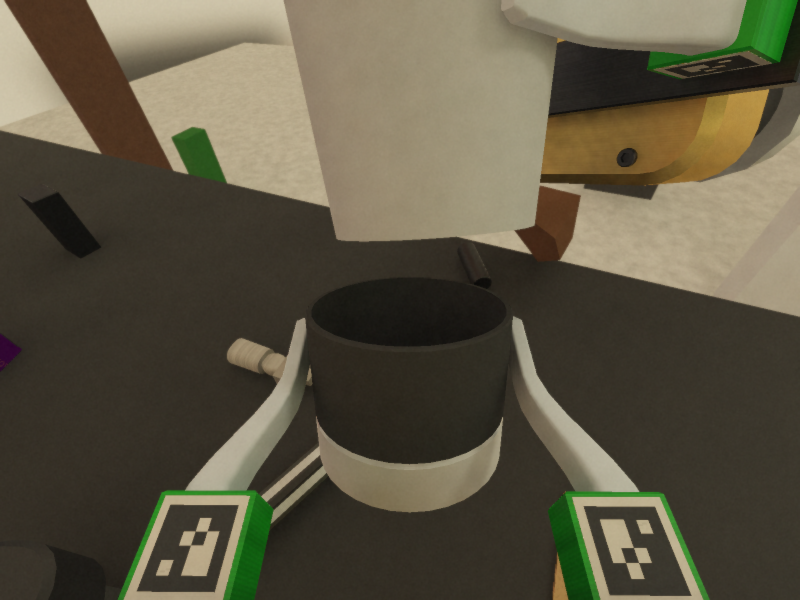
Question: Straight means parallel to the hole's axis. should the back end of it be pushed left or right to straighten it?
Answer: right
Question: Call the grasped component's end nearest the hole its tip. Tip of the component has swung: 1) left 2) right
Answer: 2
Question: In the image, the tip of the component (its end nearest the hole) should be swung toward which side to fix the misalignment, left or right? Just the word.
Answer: left
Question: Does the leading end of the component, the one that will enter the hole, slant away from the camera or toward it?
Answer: toward
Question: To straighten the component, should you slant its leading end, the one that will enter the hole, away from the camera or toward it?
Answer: away
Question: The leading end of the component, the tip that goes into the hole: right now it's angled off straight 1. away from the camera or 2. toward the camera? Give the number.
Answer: 2
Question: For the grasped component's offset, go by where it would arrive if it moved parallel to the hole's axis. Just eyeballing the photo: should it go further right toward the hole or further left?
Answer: It should go further left.
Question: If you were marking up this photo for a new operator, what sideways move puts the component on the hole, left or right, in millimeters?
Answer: Left, 5.8 mm
